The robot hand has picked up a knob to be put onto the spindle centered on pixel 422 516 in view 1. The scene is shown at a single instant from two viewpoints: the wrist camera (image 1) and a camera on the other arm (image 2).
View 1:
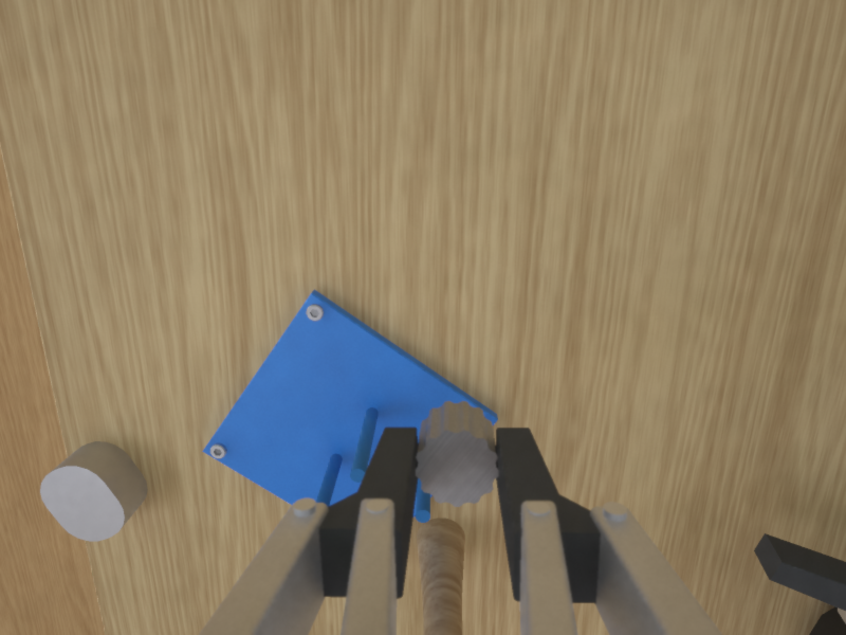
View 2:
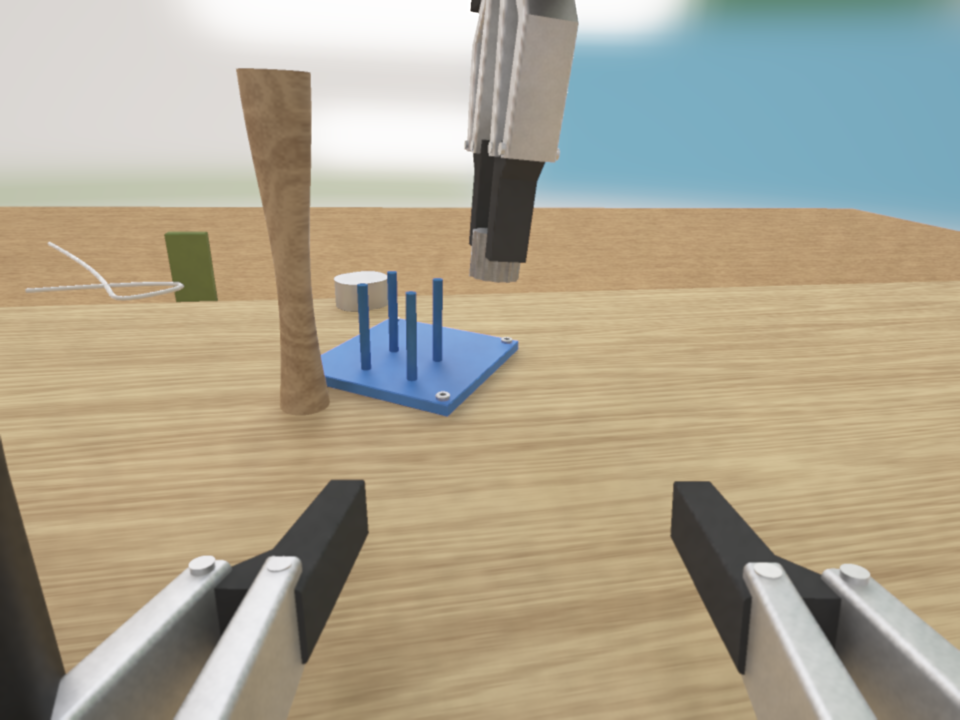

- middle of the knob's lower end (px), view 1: (456, 435)
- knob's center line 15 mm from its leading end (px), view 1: (456, 459)
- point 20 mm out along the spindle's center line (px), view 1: (421, 558)
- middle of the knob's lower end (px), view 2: (493, 276)
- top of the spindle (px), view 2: (410, 292)
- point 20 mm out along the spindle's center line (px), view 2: (410, 250)
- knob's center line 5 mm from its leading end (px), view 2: (494, 266)
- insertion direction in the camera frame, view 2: [-0.03, 0.92, 0.40]
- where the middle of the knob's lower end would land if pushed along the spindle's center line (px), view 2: (492, 296)
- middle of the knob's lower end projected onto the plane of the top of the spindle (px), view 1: (455, 420)
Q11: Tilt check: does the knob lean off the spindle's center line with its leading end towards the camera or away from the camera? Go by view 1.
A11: away
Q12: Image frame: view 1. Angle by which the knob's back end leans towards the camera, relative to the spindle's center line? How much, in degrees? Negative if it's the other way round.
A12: 4
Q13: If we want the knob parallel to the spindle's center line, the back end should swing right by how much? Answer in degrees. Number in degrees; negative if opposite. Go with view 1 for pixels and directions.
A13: 2
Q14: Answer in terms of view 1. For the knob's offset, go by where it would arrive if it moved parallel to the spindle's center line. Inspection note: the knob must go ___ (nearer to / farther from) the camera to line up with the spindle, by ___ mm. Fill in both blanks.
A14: Farther from, 36.7 mm
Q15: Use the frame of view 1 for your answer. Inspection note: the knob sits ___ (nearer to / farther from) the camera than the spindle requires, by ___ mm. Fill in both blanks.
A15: Nearer to, 36.7 mm
